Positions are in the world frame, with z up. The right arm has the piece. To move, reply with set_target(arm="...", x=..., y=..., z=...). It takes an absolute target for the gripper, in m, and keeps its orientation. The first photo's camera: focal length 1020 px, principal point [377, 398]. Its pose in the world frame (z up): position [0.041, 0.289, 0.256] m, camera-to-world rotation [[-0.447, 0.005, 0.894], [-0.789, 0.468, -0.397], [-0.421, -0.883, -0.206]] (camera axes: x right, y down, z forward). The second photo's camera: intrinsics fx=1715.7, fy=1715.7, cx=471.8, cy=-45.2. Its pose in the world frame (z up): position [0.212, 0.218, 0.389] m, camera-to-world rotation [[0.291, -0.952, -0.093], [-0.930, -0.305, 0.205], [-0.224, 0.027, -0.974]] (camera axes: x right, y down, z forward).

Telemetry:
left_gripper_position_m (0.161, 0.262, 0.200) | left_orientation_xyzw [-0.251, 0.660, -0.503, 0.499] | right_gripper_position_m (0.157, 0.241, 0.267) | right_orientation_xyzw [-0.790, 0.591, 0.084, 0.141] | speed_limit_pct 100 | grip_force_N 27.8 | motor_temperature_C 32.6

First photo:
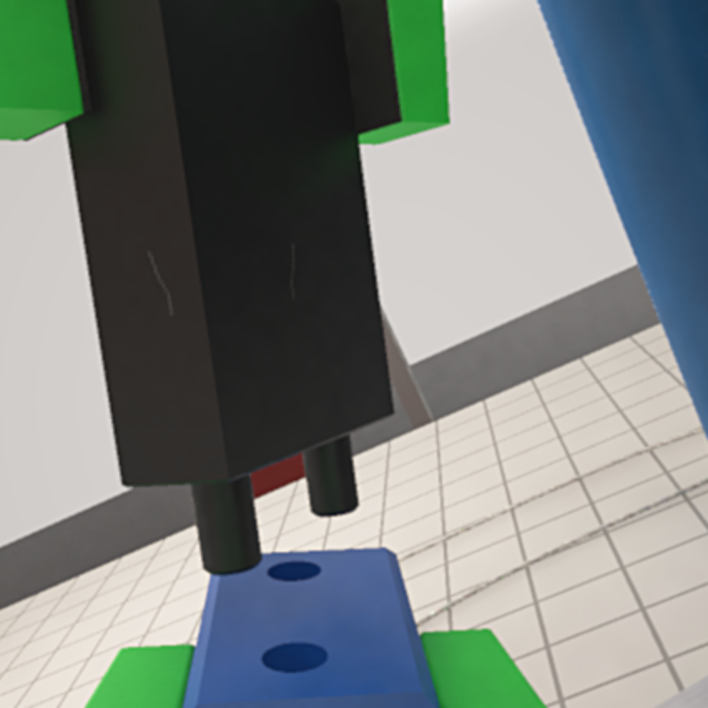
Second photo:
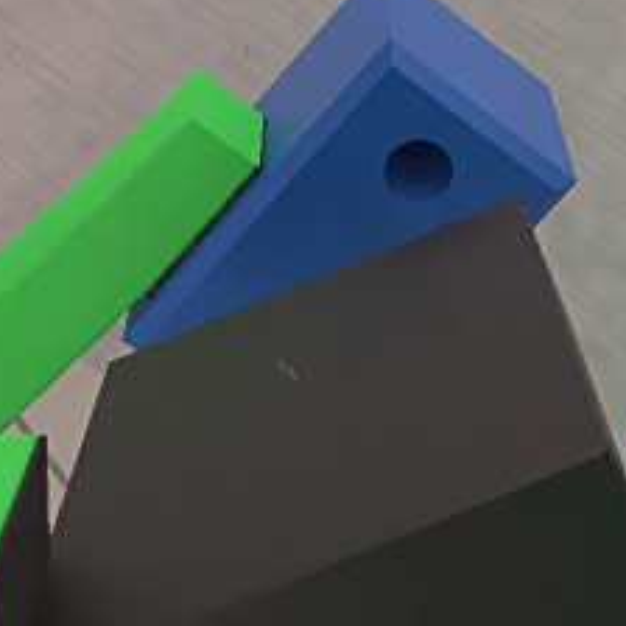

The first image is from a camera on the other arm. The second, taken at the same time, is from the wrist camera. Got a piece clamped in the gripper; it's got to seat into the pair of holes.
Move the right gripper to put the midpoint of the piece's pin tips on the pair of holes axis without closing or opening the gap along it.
set_target(arm="right", x=0.157, y=0.241, z=0.267)
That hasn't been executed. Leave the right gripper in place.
set_target(arm="right", x=0.157, y=0.241, z=0.267)
